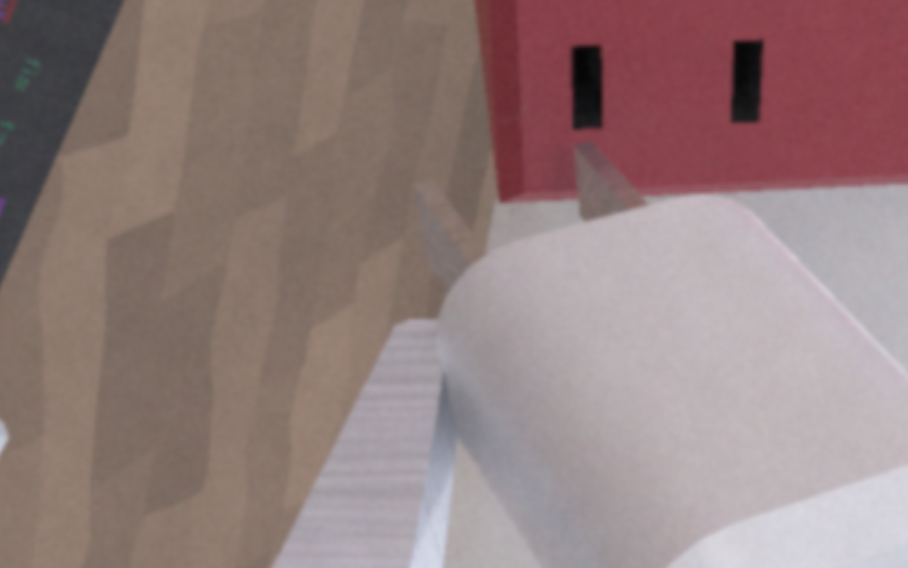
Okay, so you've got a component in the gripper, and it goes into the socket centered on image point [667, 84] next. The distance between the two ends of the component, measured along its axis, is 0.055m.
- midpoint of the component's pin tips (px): [507, 196]
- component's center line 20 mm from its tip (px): [609, 327]
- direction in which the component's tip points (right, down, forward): [-0.46, -0.54, 0.70]
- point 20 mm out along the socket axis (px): [704, 211]
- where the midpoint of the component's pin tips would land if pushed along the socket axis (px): [501, 153]
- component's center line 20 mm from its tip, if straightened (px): [525, 341]

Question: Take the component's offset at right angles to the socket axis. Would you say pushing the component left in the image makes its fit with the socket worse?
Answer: Yes

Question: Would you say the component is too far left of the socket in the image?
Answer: Yes

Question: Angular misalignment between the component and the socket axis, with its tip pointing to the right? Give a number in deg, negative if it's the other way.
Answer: -17

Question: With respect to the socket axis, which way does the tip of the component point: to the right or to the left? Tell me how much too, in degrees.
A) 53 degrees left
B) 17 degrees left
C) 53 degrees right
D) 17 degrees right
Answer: B

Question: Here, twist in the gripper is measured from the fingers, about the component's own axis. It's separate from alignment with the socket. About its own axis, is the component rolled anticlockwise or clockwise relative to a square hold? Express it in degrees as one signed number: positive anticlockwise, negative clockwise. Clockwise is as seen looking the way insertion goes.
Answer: 0

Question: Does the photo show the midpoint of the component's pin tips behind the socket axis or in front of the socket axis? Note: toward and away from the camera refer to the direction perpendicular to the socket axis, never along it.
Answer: behind

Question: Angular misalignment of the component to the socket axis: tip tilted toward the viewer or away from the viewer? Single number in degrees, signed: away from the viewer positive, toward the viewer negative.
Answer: -3

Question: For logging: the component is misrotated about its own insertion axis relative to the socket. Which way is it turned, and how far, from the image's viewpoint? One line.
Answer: counterclockwise 4 degrees

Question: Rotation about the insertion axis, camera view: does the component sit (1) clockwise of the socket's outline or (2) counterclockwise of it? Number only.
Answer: 2
